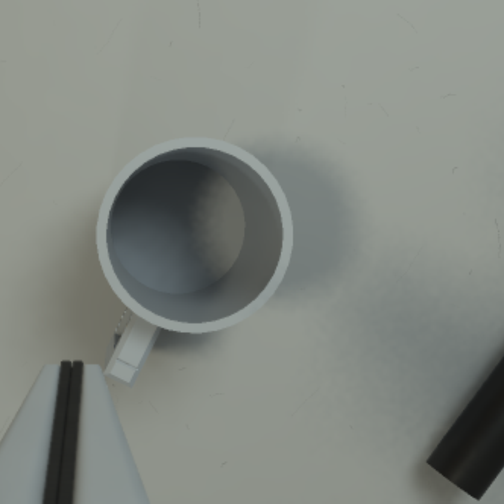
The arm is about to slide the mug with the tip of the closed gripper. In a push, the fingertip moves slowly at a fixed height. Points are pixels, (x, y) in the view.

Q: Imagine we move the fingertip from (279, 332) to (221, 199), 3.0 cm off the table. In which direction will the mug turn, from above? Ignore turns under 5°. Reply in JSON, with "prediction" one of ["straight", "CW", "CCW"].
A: {"prediction": "CCW"}
